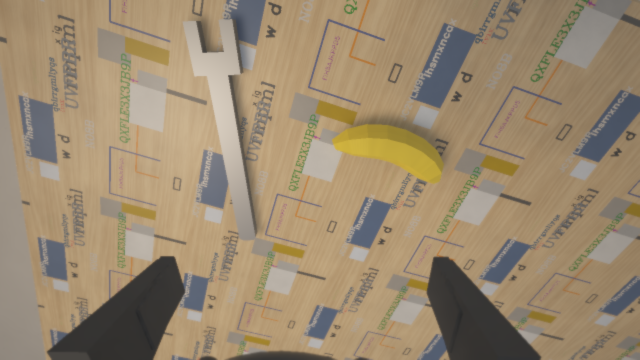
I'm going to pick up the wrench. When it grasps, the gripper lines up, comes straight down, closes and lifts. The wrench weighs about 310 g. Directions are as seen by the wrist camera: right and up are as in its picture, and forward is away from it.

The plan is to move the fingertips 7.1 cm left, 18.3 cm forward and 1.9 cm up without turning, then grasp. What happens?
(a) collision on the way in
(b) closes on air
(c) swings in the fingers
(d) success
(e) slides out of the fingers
d
